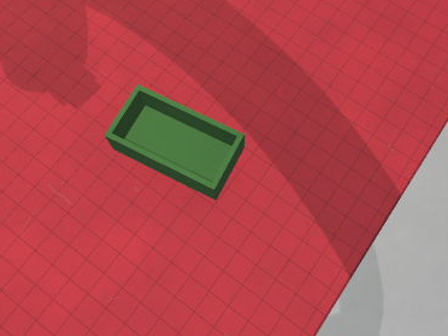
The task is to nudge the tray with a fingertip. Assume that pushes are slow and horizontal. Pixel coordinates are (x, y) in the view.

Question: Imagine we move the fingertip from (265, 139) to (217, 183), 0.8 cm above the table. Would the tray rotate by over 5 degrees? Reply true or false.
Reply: true
